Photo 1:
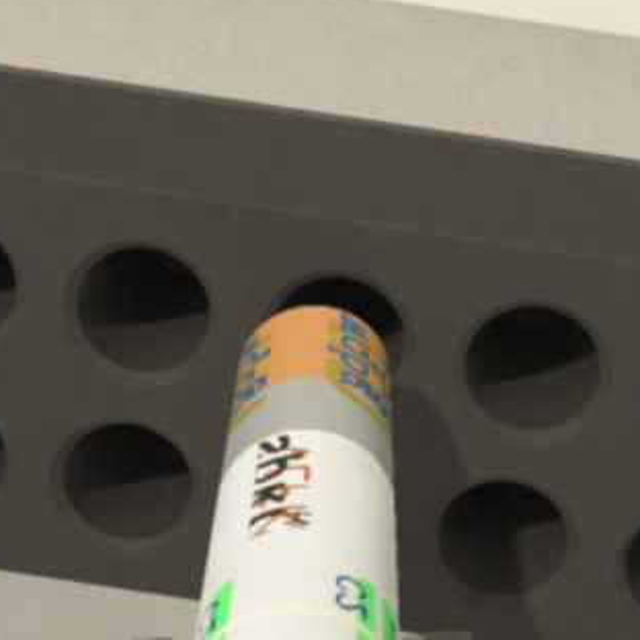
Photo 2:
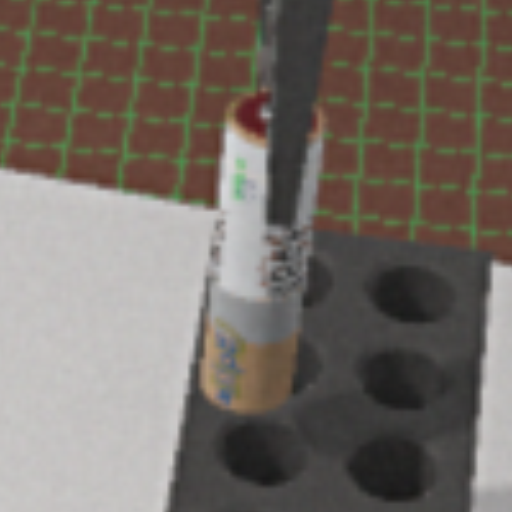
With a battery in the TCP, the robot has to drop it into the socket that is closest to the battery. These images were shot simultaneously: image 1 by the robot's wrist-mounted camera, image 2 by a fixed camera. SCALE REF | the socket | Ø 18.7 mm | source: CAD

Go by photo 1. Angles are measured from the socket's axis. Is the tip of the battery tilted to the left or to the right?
The tip is tilted to the left.
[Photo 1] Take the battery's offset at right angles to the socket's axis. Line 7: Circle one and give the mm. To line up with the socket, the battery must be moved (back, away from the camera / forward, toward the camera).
Back, away from the camera, 5 mm
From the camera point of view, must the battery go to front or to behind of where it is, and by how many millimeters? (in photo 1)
To behind, 5 mm
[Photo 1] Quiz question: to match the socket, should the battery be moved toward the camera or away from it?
Away from it
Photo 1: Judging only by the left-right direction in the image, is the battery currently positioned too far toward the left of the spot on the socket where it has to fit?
Yes
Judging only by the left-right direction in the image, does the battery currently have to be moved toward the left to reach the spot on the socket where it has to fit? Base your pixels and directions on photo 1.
No
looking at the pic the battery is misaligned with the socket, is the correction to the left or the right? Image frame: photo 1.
to the right
